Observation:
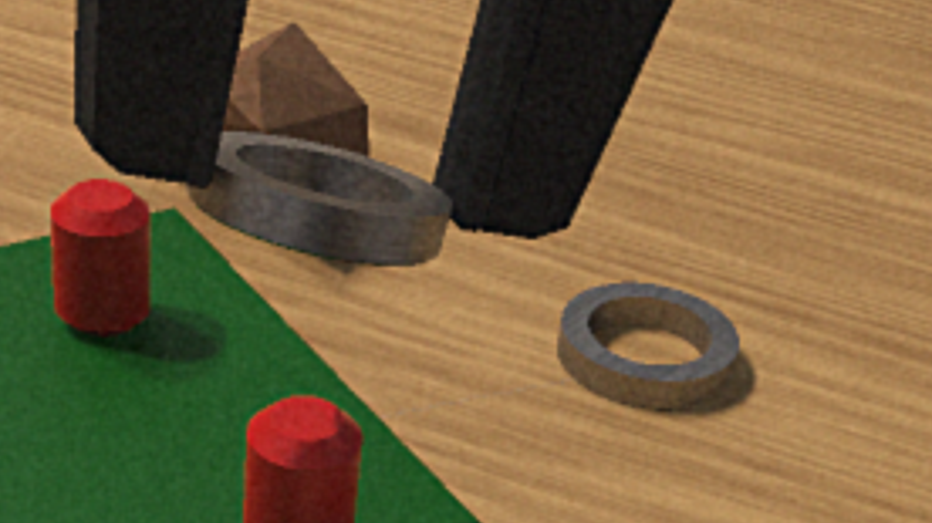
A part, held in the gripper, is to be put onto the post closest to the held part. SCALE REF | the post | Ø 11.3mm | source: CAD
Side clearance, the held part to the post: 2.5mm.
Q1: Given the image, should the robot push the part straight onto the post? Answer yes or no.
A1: No. Swing the part's upper end 9° left and 15° toward the camera, pivoting on its leading end. Then guide it straight on.
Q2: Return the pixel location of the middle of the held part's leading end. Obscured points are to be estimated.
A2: (314, 222)
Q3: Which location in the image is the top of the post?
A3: (306, 417)
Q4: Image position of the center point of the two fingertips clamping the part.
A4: (324, 196)
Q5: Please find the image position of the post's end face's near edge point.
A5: (304, 440)
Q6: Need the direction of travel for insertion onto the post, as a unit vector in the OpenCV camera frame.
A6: [-0.07, 0.72, 0.69]
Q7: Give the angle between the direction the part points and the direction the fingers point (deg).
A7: 0
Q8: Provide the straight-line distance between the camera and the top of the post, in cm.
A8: 17.8 cm
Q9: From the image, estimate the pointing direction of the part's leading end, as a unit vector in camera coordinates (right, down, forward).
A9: [-0.23, 0.86, 0.46]
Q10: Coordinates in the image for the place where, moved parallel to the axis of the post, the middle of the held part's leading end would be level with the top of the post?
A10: (301, 408)
